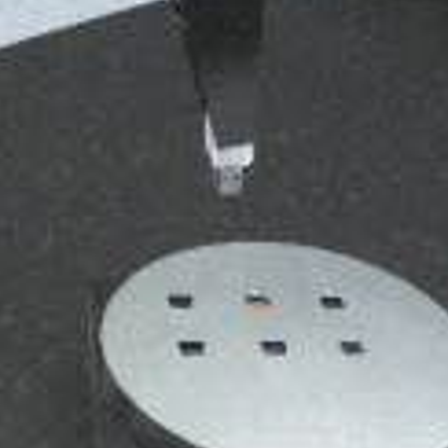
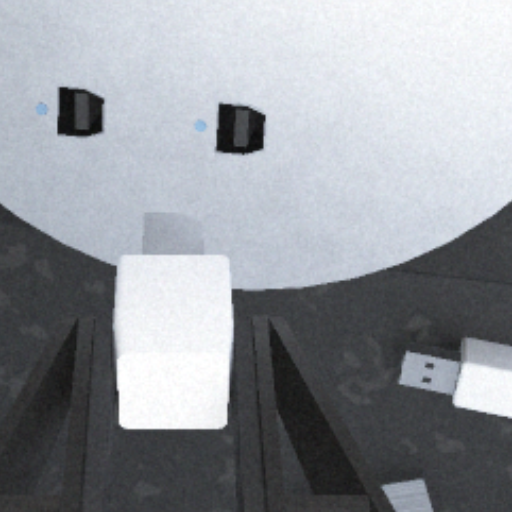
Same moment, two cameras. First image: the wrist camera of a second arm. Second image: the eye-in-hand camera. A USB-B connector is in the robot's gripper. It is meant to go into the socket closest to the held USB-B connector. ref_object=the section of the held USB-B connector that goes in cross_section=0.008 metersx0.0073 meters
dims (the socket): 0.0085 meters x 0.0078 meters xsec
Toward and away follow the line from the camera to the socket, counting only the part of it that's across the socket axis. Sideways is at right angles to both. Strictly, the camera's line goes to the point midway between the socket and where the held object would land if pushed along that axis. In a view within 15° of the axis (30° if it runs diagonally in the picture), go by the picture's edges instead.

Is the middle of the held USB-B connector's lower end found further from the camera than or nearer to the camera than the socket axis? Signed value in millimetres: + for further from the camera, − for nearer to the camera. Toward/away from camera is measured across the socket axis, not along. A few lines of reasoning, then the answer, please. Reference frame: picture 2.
Picture 2: leading end at (173, 239), socket at (240, 129)
Picture 1: leading end at (227, 186), socket at (191, 348)
Let g be the gap along the axis, d the offset away from picture 2's camera, and s the offset to the right in picture 2
s ≈ -2.3 mm
In picture 2 it looks 15.9 mm out along the axis: 0.35 g + 0.93 d + 0.01 s = 15.9
In picture 1 it looks 48.6 mm out along the axis: 0.81 g + 0.08 d - 0.58 s = 48.6
Solving: g = 58.8 mm, d = -5.0 mm
Answer: -5.0
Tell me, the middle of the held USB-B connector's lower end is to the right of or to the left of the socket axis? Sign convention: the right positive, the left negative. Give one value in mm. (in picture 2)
-2.3
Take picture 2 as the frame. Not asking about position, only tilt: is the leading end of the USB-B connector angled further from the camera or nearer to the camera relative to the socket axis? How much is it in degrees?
Nearer, 2°
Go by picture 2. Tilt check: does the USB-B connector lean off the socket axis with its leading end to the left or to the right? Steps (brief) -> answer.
Leading end at (173, 239)
30 mm back along its center line: (173, 383)
If it were straight, that would be at (120, 352)
The difference has a component of 60.9 px to the right
At about 9.44 px/mm, that's 60.9 / 9.44 = 6.5 mm
Its rear end leans asin(6.5 / 30) = 13° that way, so its leading end points to the left
Answer: Left
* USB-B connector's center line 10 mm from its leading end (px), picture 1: (227, 159)
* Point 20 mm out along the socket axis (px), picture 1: (196, 297)
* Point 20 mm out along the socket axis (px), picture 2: (222, 172)
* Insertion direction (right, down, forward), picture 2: [0.19, -0.37, 0.91]
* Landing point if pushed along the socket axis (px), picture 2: (240, 96)
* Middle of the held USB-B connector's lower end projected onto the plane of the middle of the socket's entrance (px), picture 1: (208, 347)
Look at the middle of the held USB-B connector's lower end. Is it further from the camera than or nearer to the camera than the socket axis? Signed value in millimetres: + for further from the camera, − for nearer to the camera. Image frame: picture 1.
1.6
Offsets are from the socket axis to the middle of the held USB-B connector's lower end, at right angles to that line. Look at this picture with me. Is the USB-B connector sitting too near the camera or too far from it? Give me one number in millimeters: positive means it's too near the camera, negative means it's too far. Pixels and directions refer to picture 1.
-1.6 mm
